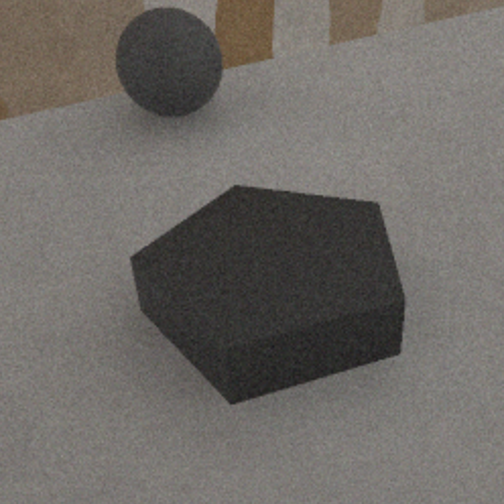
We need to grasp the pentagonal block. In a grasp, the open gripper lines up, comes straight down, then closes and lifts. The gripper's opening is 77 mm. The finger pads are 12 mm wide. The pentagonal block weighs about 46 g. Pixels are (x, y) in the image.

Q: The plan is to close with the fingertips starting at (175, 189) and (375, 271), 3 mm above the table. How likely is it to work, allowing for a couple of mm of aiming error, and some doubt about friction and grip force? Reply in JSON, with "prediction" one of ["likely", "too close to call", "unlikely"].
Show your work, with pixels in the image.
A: Way in: a finger hits the pentagonal block at (379, 242).
Answer: {"prediction": "unlikely"}
